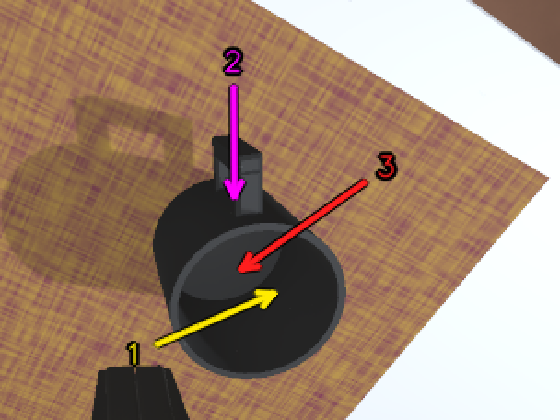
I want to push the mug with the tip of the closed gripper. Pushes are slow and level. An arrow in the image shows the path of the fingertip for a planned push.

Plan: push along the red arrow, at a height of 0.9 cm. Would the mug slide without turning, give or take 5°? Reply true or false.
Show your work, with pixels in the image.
The push goes from [364, 182] to [241, 269].
In the image, it goes mostly left.
The center of mass is at [232, 255]. Projected to the push's height, it's at [222, 239].
The push's line passes below the center of mass.
Pushing left, below the center of mass, turns it clockwise.
Answer: false
